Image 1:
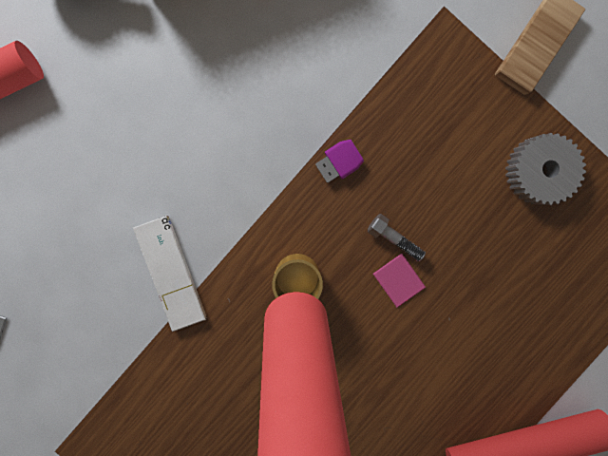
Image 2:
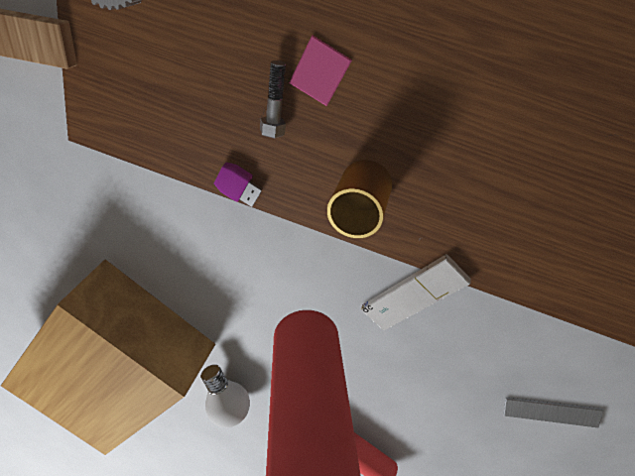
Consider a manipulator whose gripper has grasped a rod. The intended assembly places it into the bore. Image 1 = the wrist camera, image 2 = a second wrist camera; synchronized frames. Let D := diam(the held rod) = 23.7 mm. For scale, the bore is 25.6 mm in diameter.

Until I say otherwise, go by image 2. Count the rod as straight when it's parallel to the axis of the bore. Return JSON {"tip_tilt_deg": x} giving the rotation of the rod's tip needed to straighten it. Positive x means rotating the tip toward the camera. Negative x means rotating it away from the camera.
{"tip_tilt_deg": 16}
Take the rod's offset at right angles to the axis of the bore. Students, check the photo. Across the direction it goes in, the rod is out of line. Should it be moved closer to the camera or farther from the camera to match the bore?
Closer
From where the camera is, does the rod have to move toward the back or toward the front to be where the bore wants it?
front
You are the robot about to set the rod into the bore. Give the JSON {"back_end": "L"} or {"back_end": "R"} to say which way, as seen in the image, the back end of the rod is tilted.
{"back_end": "R"}
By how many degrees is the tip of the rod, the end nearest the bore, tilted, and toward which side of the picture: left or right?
14° to the left
